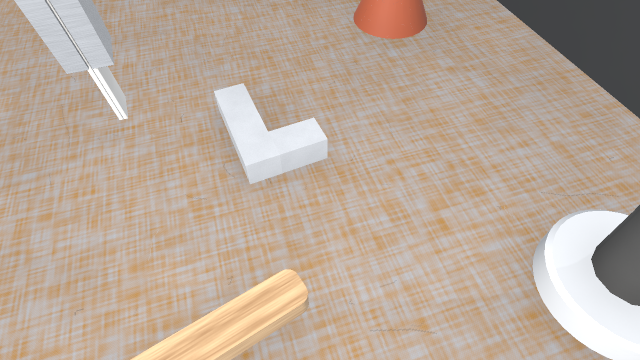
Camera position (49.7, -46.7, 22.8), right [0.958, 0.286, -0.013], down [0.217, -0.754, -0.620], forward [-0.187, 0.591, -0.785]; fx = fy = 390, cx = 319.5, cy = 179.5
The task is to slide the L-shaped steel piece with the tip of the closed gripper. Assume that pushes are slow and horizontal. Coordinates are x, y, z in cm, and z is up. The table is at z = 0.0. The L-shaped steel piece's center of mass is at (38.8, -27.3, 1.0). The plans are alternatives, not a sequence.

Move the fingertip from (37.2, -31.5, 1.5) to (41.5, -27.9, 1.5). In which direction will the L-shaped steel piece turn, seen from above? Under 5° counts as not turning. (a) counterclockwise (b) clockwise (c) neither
a

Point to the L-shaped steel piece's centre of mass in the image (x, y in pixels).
(261, 134)

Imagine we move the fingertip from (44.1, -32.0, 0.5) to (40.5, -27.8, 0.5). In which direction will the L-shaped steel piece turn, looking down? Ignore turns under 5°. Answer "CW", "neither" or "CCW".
CCW

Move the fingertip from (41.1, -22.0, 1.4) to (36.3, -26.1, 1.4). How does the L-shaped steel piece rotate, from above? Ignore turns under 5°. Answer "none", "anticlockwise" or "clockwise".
anticlockwise

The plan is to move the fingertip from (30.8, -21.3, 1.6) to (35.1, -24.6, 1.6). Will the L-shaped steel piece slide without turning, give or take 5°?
Yes.

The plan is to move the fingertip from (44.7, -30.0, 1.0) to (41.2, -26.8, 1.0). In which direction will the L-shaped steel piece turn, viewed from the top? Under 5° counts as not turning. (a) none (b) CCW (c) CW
b

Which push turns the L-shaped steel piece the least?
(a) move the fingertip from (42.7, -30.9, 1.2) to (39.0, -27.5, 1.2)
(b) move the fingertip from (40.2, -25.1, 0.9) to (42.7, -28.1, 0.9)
(a)

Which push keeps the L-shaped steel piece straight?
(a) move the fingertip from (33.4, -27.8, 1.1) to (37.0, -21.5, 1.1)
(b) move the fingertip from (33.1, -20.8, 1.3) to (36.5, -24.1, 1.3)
(b)

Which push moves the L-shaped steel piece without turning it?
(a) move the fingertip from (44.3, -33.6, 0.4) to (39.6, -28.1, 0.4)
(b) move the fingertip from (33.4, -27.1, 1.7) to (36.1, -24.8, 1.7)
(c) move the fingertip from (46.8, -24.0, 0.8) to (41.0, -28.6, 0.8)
(a)
